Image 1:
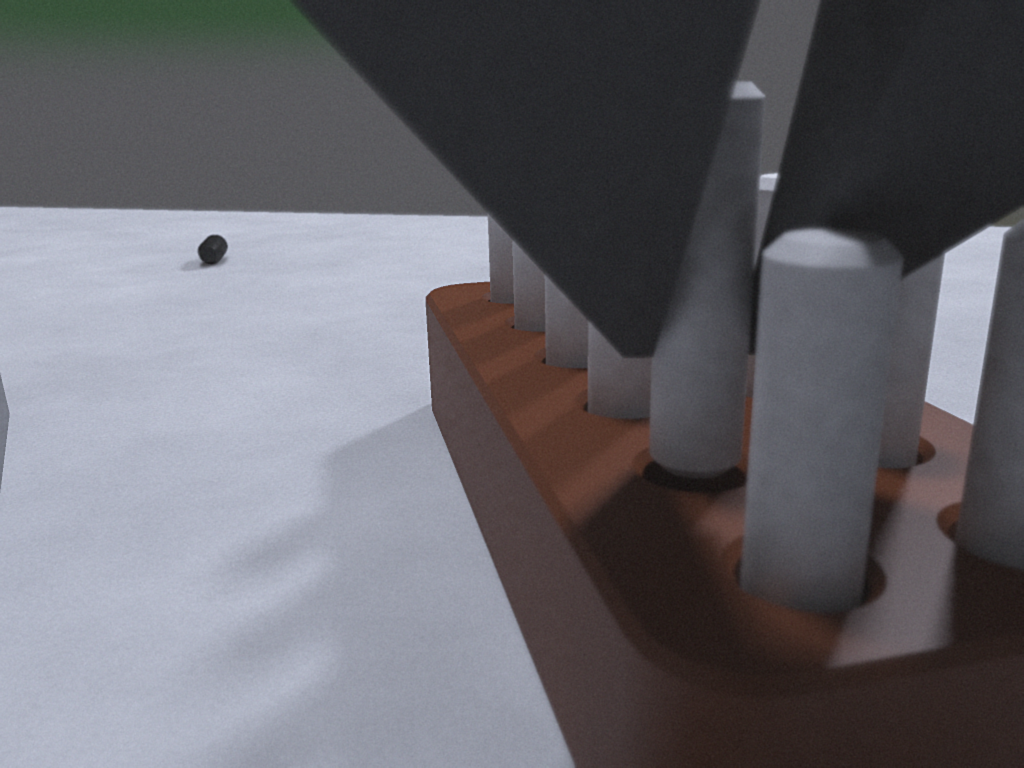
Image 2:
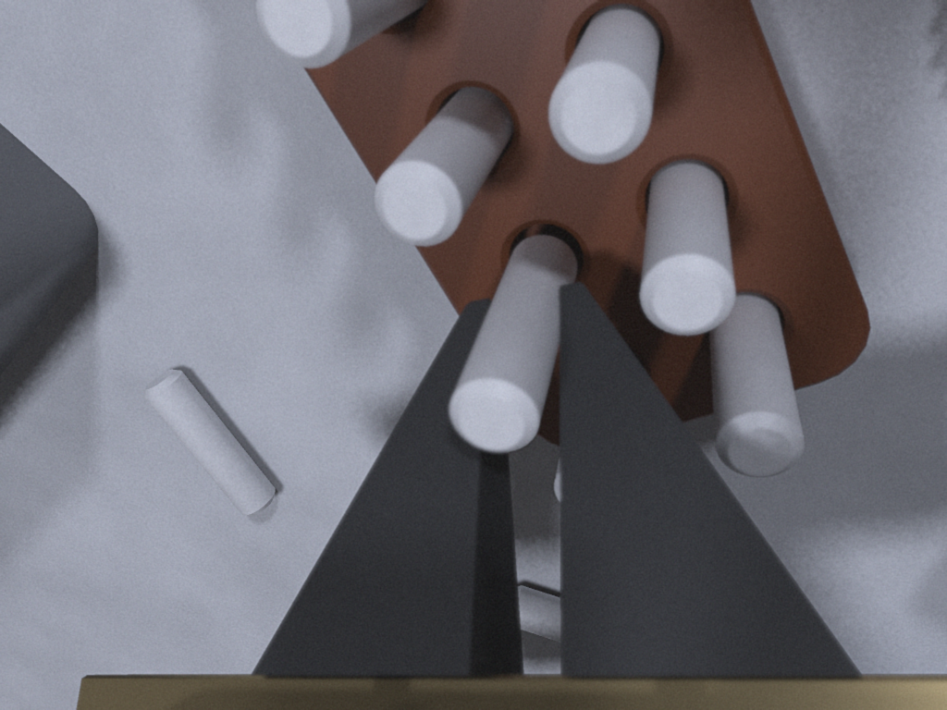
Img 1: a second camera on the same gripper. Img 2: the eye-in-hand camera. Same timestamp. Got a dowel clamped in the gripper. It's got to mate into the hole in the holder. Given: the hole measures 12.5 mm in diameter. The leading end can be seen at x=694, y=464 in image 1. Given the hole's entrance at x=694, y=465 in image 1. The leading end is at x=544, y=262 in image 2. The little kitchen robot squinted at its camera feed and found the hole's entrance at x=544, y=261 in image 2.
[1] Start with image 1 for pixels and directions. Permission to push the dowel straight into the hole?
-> Yes. It's lined up and straight, so slide it straight in.
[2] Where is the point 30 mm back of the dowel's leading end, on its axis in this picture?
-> x=705, y=215
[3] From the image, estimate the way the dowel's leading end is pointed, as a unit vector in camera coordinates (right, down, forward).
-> [0.03, 0.95, 0.32]
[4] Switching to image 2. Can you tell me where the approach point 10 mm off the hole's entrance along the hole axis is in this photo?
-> x=535, y=290
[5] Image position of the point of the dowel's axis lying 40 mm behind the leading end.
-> x=497, y=404
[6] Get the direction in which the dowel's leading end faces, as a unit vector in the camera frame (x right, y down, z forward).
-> [0.22, -0.53, 0.82]
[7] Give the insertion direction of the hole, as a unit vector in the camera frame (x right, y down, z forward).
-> [0.22, -0.53, 0.82]
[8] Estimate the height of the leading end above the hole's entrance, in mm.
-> 0.2 mm
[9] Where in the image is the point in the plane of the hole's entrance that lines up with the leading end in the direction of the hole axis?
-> x=545, y=261
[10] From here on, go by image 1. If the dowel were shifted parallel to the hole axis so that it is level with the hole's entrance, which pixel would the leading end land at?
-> x=694, y=465
